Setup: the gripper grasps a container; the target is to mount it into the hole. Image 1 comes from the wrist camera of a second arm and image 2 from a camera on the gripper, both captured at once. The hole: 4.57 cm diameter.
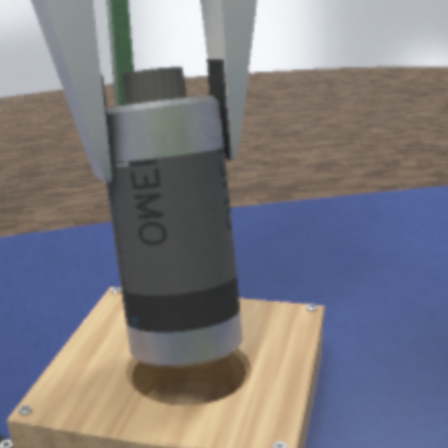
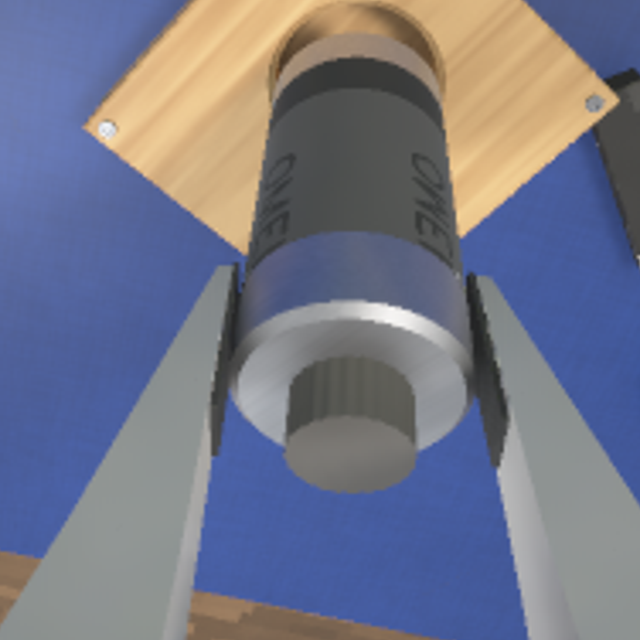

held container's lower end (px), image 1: (186, 348)
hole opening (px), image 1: (188, 368)
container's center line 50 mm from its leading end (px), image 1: (171, 222)
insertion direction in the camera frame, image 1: [0.08, 0.88, 0.47]
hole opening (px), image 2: (356, 86)
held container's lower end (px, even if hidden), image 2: (356, 101)
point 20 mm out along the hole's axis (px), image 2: (359, 112)
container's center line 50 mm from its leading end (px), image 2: (354, 226)
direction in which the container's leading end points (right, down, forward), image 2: [0.05, -0.60, 0.80]
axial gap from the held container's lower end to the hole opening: 8.6 mm
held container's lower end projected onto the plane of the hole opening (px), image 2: (355, 91)
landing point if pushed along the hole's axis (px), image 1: (187, 366)

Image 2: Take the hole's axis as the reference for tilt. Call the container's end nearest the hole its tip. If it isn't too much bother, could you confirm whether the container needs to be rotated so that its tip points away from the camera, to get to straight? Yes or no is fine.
Yes

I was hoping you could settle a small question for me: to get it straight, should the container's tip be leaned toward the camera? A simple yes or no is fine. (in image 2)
No

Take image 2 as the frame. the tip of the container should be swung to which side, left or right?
left

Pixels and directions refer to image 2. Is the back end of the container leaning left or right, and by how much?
Left, 3°
